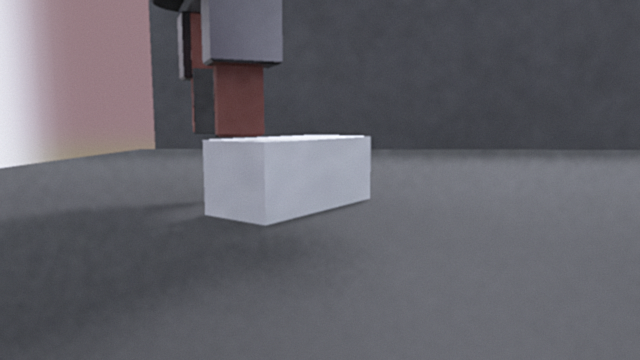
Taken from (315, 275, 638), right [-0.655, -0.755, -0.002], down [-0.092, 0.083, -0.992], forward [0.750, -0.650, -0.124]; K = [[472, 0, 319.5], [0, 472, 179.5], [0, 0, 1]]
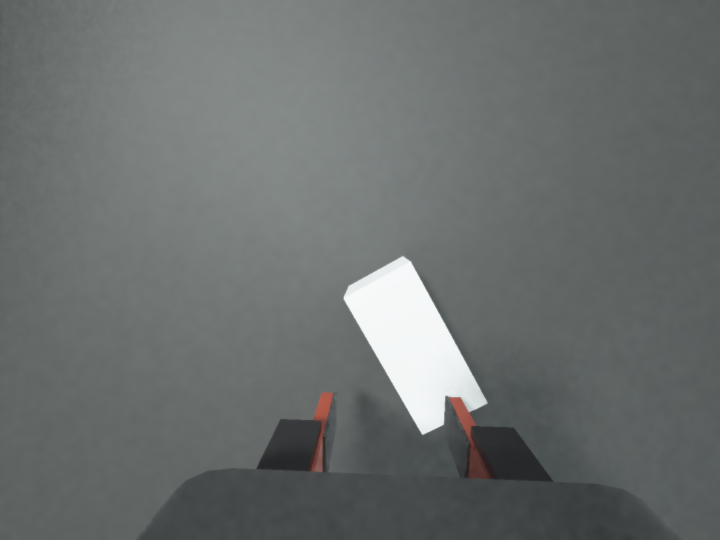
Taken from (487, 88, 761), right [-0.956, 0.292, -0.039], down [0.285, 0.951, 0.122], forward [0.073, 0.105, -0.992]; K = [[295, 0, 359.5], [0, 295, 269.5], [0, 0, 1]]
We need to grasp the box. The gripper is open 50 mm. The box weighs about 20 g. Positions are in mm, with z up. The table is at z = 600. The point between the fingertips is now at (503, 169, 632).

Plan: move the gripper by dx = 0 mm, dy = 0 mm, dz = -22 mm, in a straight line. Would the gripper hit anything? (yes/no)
yes

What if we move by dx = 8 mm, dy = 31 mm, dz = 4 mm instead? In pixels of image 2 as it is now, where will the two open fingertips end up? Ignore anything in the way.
(339, 477) and (446, 482)

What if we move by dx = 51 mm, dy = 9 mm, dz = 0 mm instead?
(242, 453) and (344, 457)

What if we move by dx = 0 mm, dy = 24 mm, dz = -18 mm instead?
(354, 430) and (448, 433)
